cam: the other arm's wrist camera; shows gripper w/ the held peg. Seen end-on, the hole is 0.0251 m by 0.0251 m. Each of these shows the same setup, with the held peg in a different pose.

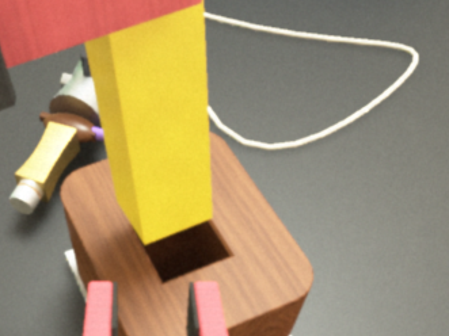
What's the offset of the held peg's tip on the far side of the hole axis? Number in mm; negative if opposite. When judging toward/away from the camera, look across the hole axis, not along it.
2

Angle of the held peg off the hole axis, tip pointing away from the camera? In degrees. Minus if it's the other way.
-10

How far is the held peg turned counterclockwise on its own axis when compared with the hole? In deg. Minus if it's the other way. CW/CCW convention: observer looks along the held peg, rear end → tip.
0

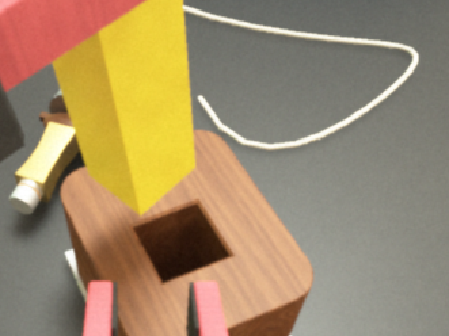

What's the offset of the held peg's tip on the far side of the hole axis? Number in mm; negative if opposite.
7

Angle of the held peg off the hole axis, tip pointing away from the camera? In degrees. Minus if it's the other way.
3

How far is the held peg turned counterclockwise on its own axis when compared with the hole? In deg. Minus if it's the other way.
20

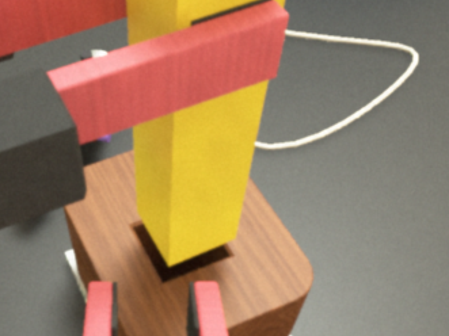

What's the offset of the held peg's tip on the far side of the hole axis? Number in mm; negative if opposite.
-3

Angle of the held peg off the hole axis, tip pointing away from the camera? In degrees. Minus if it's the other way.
1

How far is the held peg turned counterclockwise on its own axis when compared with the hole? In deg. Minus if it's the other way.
1

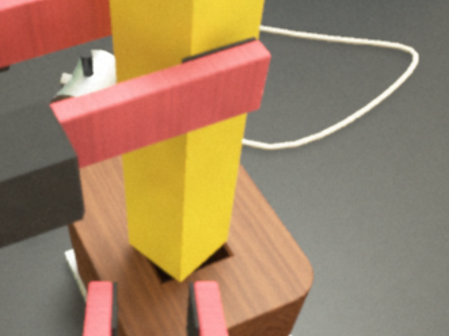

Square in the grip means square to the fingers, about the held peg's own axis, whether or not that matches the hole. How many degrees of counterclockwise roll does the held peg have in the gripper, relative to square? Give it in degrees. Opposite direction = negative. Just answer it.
22

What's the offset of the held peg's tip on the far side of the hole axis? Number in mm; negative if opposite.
-2

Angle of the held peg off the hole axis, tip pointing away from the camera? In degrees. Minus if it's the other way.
-2

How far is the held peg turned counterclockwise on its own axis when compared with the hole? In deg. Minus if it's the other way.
22
